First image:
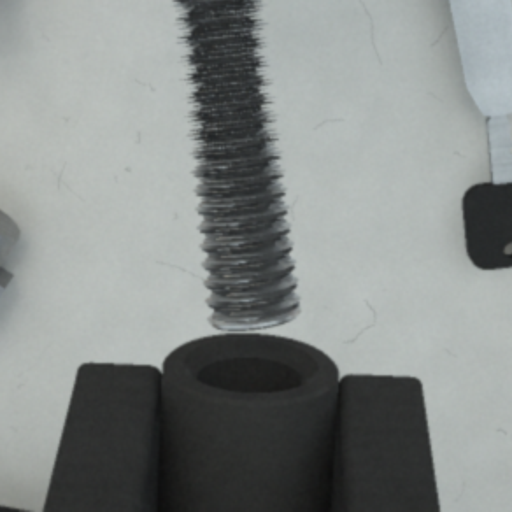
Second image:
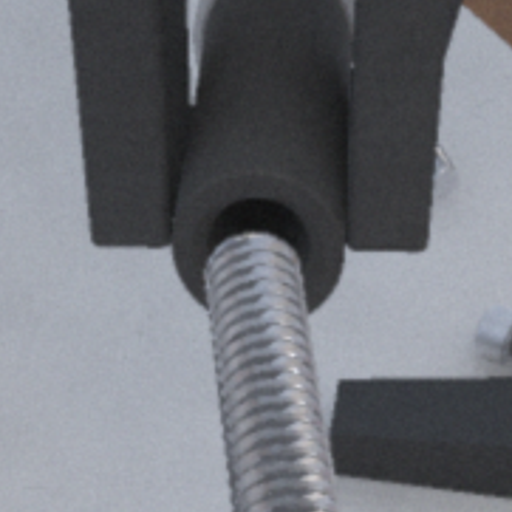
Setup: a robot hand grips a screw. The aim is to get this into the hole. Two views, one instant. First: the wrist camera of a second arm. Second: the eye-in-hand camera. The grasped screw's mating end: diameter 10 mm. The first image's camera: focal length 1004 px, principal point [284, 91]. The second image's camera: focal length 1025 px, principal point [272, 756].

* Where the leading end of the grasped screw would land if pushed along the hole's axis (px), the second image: [255, 234]
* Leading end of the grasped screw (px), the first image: [255, 318]
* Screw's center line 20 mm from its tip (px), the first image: [232, 126]
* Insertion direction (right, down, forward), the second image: [0.05, -0.87, 0.48]
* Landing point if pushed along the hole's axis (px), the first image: [252, 373]
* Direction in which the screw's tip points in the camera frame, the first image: [0.11, 0.99, 0.02]
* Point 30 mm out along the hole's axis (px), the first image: [264, 84]
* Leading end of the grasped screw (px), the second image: [251, 270]

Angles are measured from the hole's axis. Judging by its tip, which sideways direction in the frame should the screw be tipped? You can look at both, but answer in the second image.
Right

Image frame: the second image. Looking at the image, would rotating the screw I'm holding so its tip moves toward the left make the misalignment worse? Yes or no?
Yes
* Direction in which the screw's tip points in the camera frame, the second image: [-0.11, -0.91, 0.39]
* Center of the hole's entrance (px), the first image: [251, 364]
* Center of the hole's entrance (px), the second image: [257, 256]
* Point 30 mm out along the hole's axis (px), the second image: [238, 460]

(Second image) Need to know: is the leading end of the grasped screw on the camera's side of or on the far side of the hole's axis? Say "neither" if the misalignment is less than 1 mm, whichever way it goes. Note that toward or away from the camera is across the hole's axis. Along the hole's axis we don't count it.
Camera's side

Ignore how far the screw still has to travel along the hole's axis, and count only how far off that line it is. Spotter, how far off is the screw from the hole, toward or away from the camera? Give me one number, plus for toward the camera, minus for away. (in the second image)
+2.5 mm
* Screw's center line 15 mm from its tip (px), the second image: [267, 383]

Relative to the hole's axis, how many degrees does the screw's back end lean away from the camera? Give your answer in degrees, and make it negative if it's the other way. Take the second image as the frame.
5

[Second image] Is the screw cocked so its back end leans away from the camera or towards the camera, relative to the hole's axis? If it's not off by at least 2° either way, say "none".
Away
